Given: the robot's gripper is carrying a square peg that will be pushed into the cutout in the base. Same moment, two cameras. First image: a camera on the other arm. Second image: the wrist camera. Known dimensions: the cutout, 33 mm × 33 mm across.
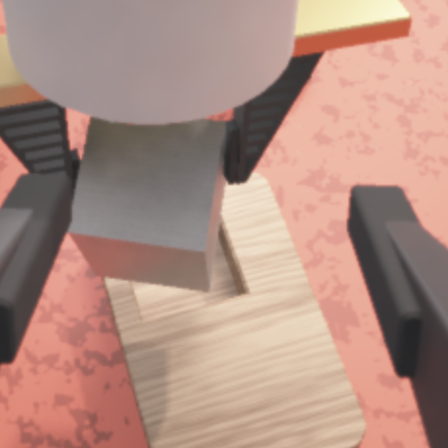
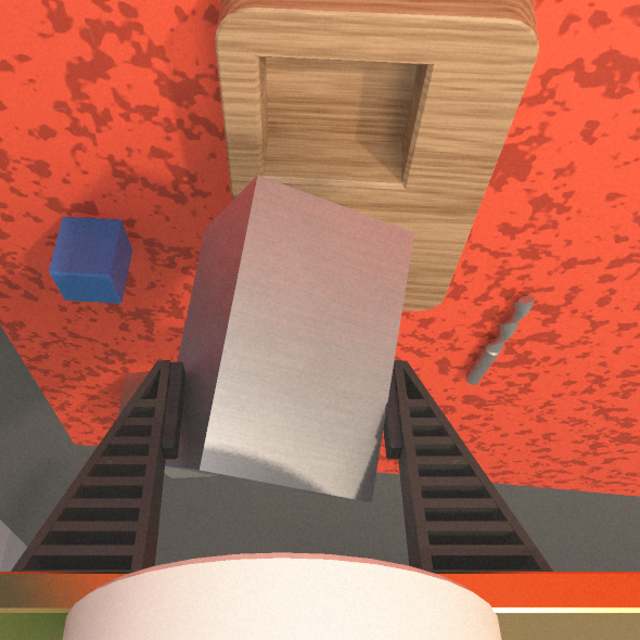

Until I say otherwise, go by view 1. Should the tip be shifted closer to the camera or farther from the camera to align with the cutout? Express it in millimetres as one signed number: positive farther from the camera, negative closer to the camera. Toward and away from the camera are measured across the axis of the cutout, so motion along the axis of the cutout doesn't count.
3.6
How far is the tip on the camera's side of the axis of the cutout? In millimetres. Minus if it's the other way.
3.6
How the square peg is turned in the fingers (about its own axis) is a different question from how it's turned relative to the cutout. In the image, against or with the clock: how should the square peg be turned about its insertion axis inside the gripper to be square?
against the clock
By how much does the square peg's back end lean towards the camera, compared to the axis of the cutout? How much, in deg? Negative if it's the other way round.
16.7
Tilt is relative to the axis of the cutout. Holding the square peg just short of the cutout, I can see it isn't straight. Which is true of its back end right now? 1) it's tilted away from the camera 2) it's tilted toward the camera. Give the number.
2
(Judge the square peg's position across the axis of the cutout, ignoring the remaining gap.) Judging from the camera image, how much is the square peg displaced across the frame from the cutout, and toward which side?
5.1 mm toward the left
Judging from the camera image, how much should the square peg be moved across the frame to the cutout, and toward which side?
5.1 mm toward the right
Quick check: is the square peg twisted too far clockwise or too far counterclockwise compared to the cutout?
clockwise
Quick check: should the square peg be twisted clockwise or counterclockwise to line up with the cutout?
counterclockwise
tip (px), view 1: [161, 229]
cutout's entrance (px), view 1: [180, 261]
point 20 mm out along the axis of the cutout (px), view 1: [179, 228]
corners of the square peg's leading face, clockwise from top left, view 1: [116, 168], [225, 183], [209, 292], [96, 276]
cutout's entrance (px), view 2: [337, 129]
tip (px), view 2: [302, 230]
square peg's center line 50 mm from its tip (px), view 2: [257, 473]
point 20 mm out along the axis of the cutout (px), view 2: [332, 202]
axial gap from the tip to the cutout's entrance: 25.6 mm
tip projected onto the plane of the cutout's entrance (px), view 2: [310, 136]
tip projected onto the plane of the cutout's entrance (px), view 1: [164, 272]
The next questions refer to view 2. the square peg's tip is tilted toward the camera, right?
yes
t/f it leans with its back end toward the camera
false
